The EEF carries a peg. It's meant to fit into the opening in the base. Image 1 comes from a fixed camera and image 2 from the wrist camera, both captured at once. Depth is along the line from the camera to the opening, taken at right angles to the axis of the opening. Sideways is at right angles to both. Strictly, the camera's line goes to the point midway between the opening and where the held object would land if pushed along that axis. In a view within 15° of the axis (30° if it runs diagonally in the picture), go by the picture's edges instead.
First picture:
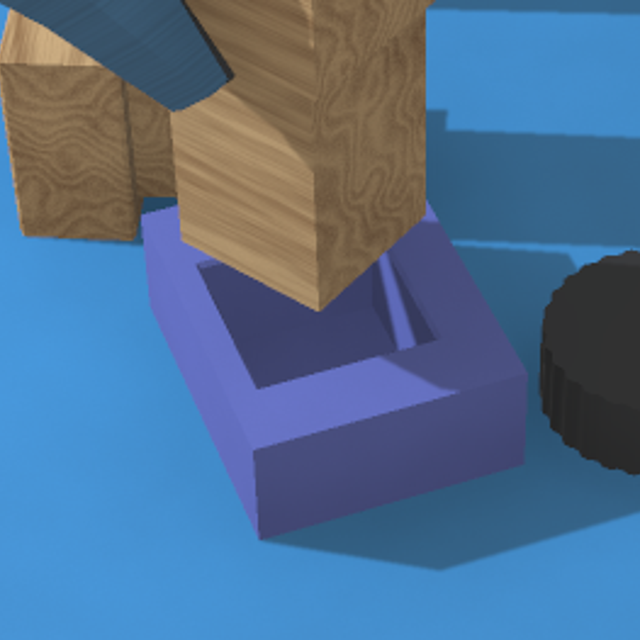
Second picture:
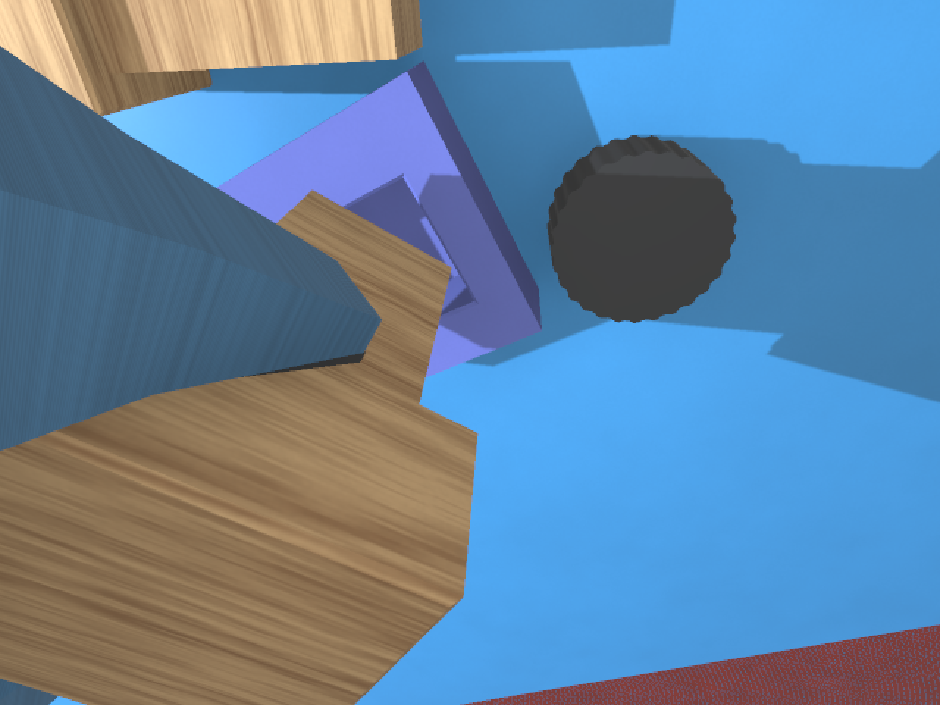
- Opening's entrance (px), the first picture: (316, 300)
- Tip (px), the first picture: (303, 227)
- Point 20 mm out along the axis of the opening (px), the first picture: (314, 230)
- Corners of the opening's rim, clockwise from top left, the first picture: (200, 265), (371, 220), (436, 336), (259, 385)
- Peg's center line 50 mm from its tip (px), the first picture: (295, 35)
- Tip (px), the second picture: (354, 289)
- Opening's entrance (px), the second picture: (380, 273)
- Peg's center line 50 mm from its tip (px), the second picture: (282, 416)
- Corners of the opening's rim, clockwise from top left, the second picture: (282, 243), (402, 178), (474, 302), (361, 351)
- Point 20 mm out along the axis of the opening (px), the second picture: (363, 306)
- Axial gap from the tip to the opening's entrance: 17.3 mm
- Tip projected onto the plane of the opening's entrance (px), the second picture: (369, 261)
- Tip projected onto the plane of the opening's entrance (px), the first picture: (306, 288)
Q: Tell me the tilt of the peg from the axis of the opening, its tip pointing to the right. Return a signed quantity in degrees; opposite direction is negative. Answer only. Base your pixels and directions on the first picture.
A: 0.0
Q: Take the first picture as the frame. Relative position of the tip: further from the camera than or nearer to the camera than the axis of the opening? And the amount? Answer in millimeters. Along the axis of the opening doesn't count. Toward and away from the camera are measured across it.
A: Further, 3.8 mm
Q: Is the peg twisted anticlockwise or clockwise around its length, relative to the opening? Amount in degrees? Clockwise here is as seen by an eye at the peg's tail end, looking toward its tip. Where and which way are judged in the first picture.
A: Anticlockwise, 32.2 degrees
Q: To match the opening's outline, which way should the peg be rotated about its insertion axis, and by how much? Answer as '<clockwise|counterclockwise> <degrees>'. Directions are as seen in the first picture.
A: clockwise 32.2
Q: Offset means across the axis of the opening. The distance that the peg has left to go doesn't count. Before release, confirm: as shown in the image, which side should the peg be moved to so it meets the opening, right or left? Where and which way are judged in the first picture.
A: Right
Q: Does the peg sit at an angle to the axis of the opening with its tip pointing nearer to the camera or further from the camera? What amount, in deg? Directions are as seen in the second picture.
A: 0.0 degrees
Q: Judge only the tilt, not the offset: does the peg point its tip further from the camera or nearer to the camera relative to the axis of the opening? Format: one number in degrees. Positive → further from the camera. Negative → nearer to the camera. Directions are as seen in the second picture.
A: 0.0
